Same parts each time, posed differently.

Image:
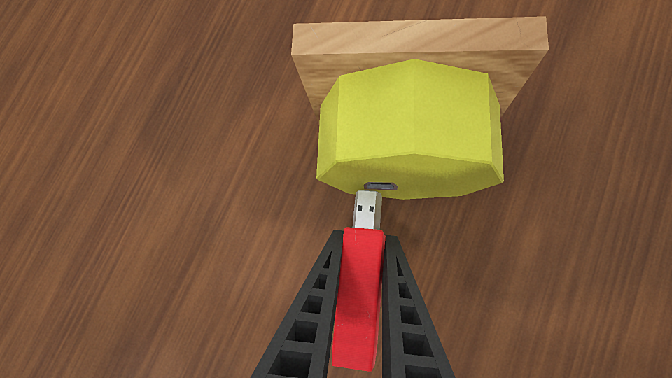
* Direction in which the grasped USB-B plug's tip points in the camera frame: [0.10, -0.97, 0.23]

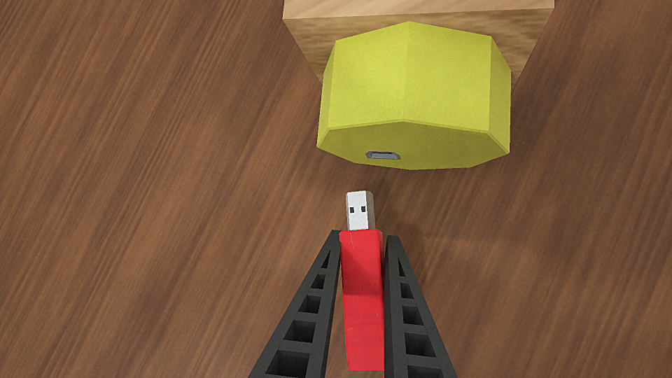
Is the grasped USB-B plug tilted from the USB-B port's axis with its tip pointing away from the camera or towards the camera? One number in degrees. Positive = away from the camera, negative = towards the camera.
+1
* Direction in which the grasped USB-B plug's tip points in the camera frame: [-0.06, -0.98, 0.20]

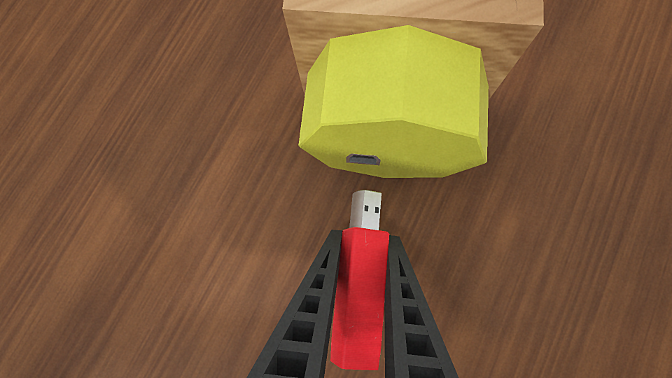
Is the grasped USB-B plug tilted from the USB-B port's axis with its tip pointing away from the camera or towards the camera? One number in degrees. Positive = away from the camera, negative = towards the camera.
0
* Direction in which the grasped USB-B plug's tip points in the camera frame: [0.10, -0.97, 0.23]

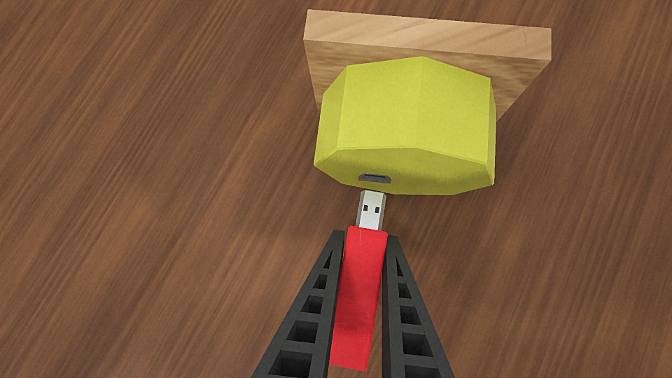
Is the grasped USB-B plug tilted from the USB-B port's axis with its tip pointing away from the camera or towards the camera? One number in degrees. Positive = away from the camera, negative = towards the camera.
0
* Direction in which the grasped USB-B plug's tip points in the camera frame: [0.18, -0.96, 0.23]

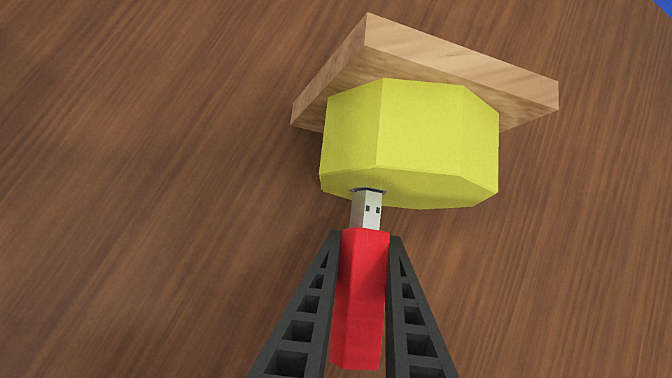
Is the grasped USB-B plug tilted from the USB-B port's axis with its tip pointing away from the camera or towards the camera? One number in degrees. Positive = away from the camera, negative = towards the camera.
0
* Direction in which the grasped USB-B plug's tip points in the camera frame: [0.11, -0.97, 0.24]

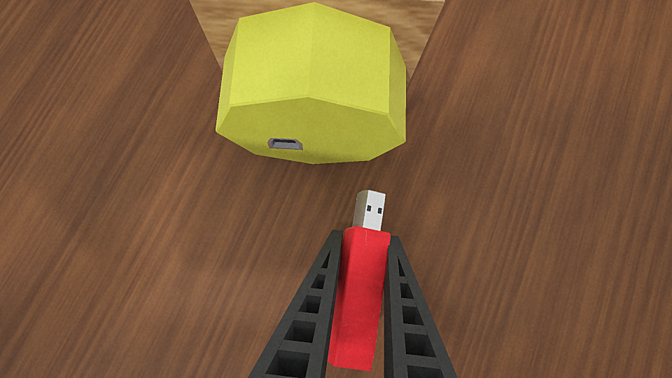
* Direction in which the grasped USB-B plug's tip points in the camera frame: [0.17, -0.96, 0.24]

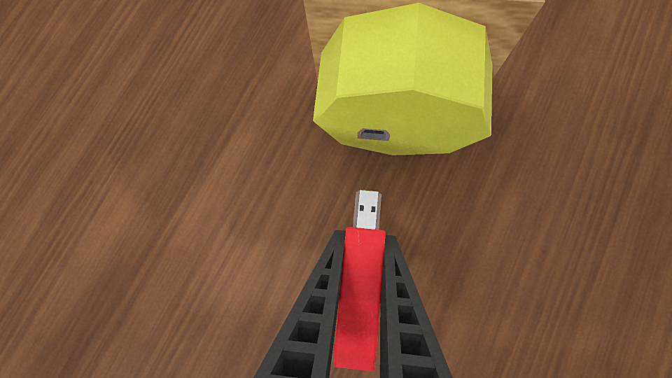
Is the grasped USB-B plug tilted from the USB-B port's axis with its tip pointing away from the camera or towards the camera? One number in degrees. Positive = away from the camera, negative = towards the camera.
0
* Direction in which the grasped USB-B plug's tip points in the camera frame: [0.10, -0.97, 0.23]

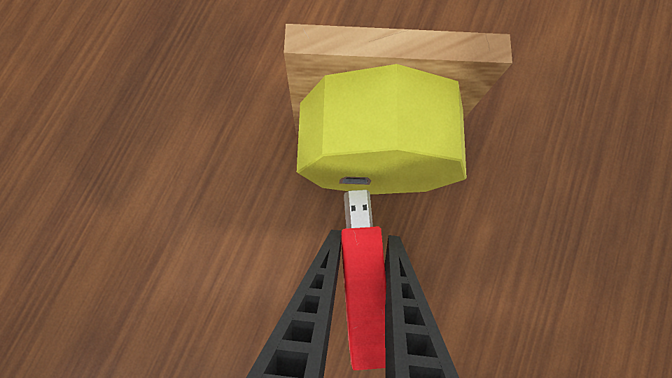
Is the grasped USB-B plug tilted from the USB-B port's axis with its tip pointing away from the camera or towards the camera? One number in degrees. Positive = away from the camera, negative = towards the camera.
+1
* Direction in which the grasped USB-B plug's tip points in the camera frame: [-0.07, -0.96, 0.26]
